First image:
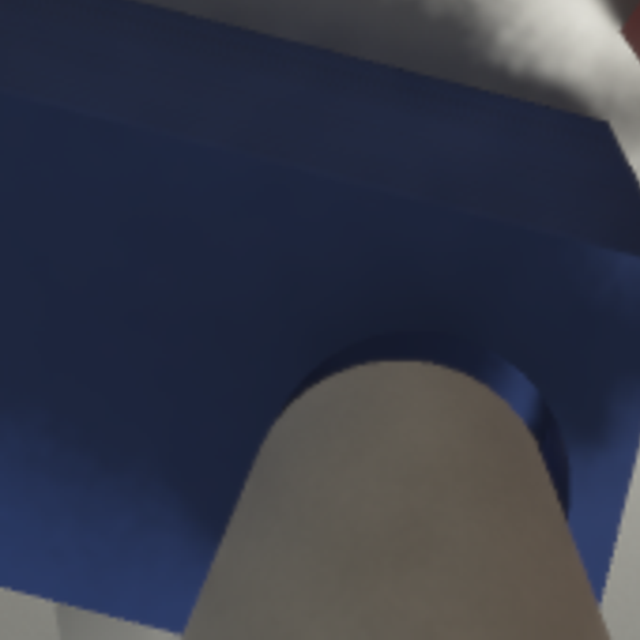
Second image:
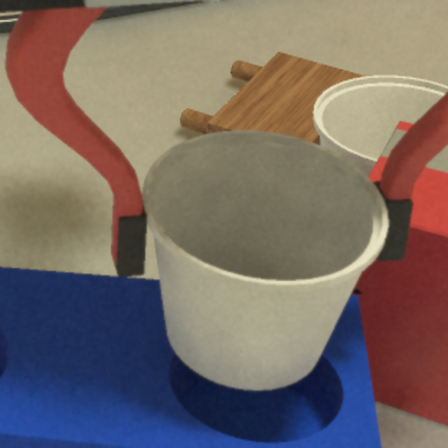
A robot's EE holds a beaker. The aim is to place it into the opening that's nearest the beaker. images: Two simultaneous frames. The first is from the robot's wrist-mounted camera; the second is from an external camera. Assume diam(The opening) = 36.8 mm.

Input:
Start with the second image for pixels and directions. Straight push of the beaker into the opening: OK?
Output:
Not yet. Swing the beaker's rear end 2 deg left and 4 deg away from the camera, pivoting on its leading end. Shift the beaker 3.5 mm right and 4.6 mm toward the camera. Then push it straight in.
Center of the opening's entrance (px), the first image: x=416, y=487
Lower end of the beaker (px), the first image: x=399, y=503
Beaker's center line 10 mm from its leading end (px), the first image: x=398, y=597
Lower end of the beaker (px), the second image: x=242, y=333
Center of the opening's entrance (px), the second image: x=254, y=381
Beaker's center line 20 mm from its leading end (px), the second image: x=252, y=267
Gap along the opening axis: 9.0 mm
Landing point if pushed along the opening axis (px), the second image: x=239, y=364
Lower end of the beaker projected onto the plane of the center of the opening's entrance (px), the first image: x=401, y=439
